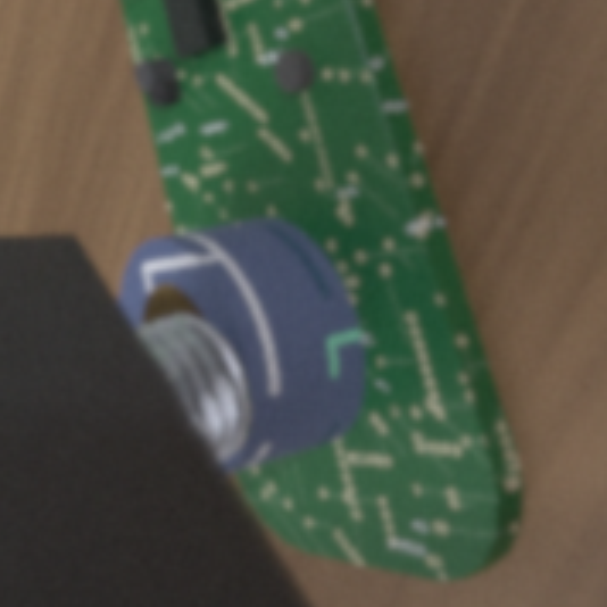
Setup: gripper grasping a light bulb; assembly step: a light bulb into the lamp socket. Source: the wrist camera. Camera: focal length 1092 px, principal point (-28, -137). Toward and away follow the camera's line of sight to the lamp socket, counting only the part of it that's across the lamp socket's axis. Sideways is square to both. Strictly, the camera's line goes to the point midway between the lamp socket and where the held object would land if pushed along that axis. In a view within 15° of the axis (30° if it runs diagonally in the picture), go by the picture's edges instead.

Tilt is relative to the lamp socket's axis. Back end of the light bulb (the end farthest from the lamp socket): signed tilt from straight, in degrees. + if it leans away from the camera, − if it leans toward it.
-7°
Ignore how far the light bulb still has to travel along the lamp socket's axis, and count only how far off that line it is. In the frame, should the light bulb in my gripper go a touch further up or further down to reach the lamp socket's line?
up
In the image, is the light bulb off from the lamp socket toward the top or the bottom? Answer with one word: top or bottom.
bottom
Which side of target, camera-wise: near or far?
Near.
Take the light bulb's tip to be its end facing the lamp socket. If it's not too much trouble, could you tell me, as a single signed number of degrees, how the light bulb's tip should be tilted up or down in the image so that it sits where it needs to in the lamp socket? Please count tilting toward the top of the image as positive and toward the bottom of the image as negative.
-3°
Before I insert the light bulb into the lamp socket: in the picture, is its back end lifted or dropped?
Dropped
